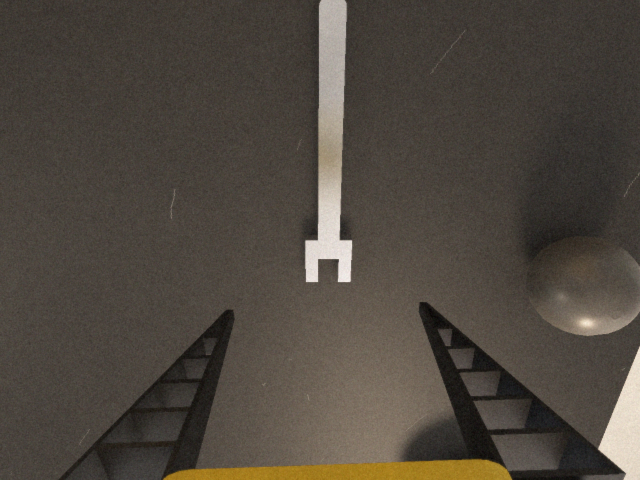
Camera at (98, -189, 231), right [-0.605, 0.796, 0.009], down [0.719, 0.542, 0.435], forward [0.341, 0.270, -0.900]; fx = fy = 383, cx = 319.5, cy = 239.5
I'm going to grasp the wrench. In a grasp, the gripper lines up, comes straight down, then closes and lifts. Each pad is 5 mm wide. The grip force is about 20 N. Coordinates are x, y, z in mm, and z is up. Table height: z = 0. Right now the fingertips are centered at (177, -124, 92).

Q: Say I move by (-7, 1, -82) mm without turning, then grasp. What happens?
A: The fingers miss it, and close on air.
